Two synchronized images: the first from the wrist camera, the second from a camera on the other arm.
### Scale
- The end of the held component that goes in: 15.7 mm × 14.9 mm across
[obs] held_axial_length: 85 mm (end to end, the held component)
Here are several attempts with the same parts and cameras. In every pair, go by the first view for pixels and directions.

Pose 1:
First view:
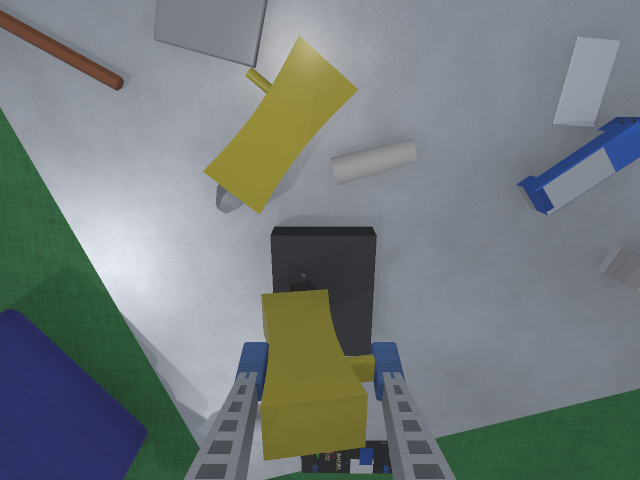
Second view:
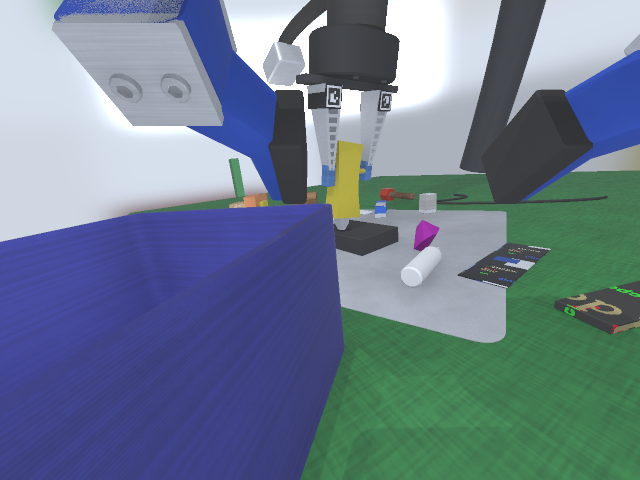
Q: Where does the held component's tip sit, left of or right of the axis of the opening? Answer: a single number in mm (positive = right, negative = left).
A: -5.3
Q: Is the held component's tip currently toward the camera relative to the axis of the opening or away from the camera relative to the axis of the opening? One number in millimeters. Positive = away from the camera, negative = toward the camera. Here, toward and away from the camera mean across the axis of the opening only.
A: 2.4
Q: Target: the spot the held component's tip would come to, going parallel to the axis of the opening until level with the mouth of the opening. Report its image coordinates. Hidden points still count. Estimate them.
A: (293, 296)

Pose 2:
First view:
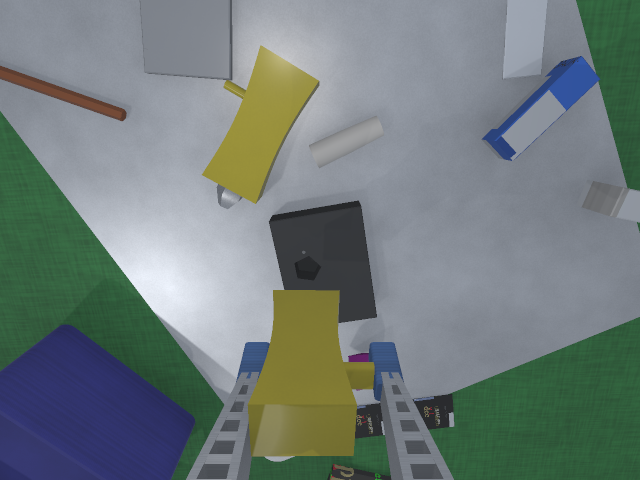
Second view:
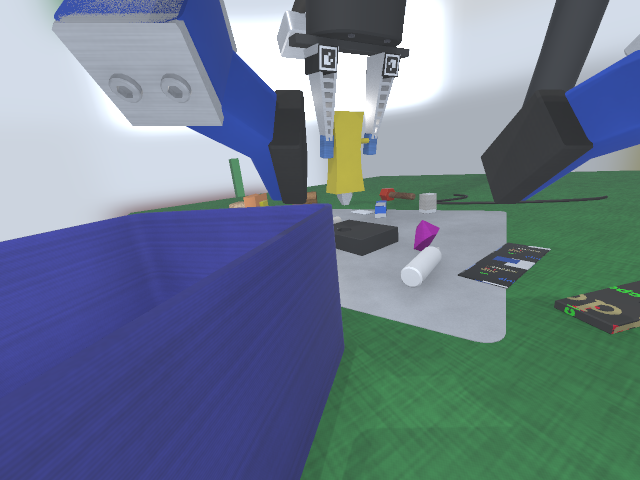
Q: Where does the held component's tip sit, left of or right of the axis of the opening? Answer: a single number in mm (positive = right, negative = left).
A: 1.3
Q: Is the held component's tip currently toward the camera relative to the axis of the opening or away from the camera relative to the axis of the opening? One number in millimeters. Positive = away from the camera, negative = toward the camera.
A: 4.1
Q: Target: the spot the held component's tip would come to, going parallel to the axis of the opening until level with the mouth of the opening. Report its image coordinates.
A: (308, 275)

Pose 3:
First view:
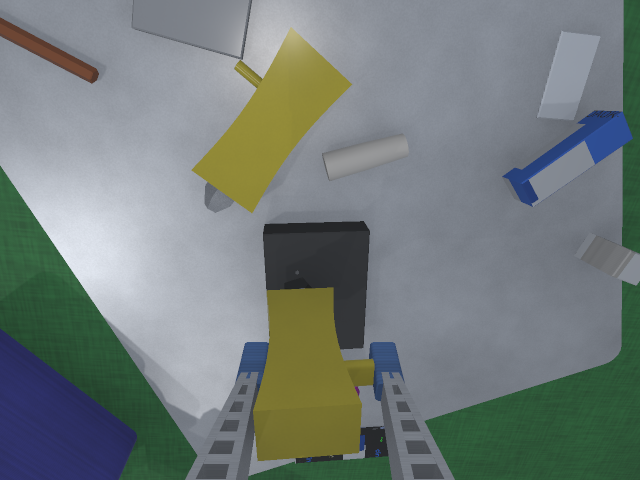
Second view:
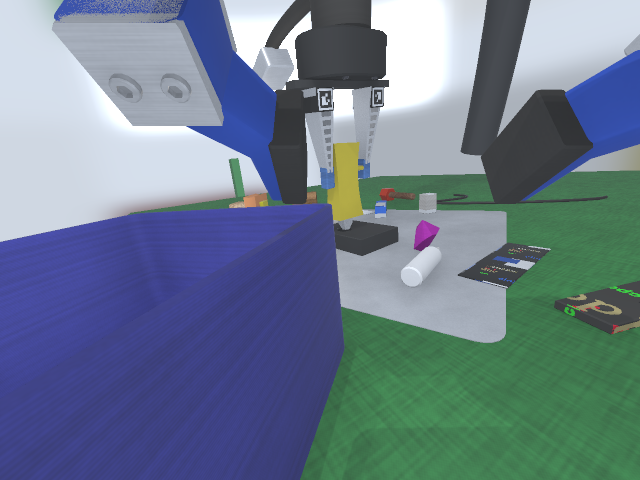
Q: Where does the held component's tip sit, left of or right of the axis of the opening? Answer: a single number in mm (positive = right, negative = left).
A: 0.9
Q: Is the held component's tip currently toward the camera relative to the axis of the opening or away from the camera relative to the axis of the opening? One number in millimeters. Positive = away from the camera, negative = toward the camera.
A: 1.6
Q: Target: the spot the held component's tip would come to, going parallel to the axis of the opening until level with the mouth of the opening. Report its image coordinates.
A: (299, 293)

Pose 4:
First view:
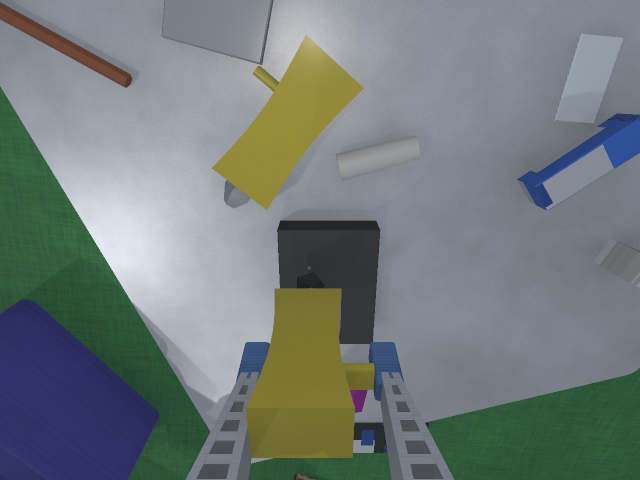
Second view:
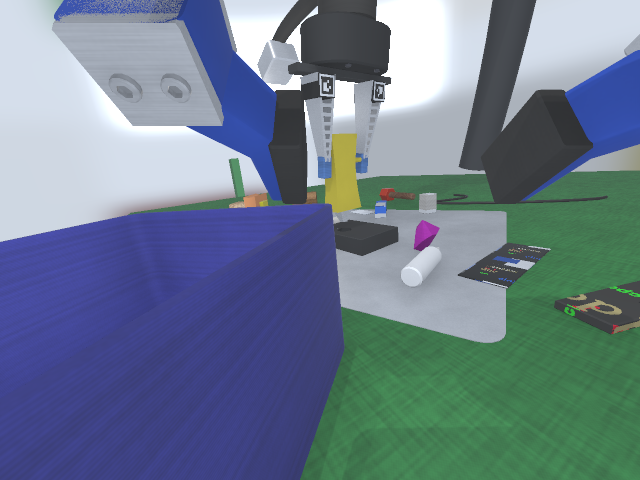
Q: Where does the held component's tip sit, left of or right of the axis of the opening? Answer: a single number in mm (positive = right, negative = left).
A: 0.0
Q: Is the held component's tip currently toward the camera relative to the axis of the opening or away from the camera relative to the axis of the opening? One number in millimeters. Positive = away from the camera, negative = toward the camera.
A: 0.0
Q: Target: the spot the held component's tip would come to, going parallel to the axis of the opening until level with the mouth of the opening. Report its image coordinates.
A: (309, 285)

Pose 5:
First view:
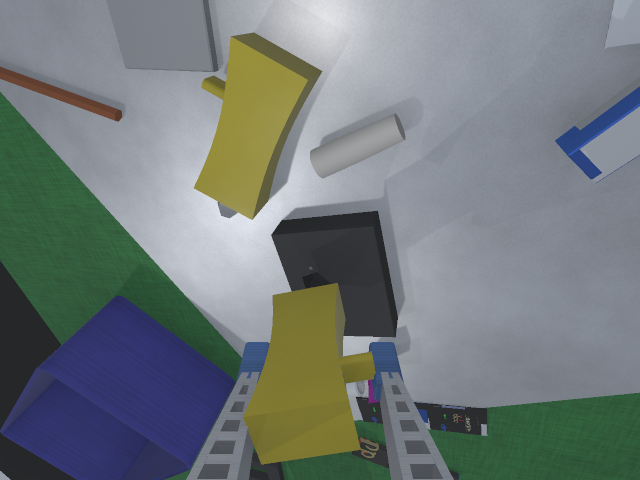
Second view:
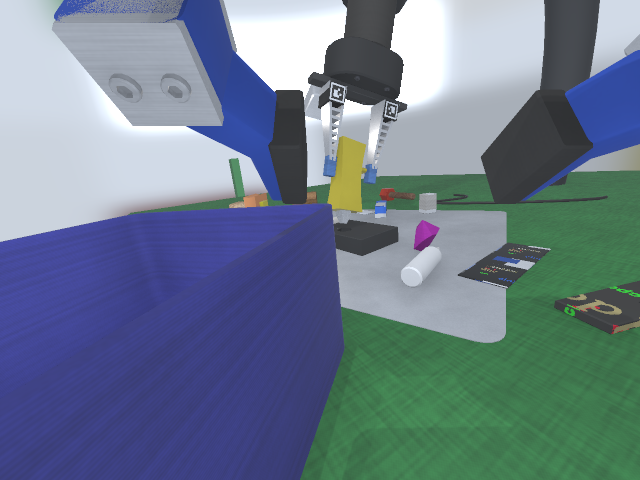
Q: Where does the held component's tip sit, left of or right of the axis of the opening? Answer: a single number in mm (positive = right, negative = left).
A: -0.9
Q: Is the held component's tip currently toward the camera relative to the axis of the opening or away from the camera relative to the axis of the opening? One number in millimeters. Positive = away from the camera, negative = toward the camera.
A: 1.4
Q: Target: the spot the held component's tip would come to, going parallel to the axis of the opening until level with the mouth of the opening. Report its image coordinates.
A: (313, 285)

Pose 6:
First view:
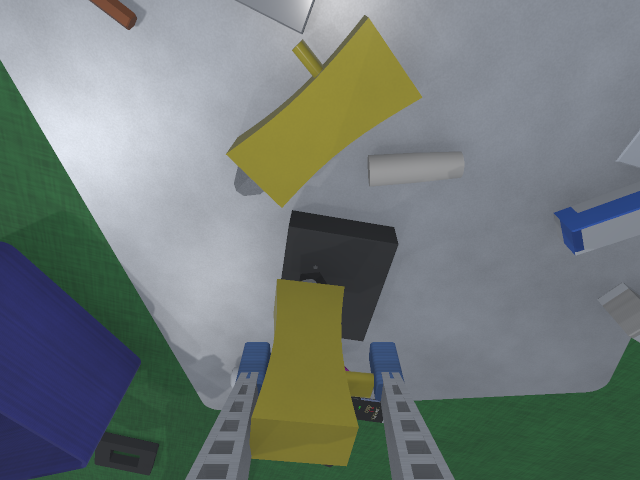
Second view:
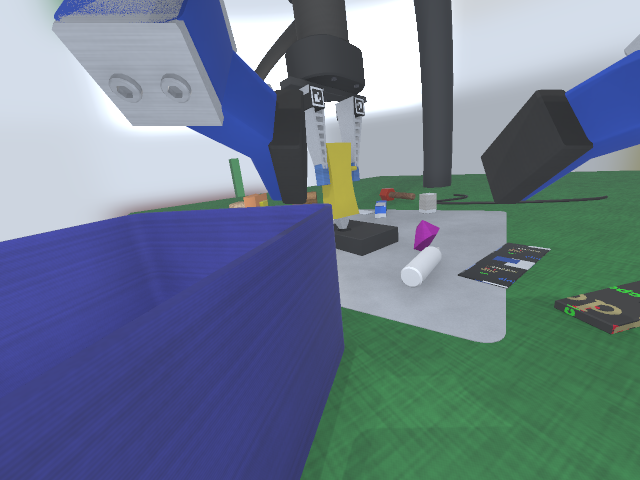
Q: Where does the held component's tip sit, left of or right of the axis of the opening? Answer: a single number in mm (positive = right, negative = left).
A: -1.6
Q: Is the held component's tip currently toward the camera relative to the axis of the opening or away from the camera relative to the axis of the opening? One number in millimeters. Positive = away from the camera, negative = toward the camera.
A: -0.4
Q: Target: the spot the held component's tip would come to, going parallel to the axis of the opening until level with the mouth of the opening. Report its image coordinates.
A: (309, 282)
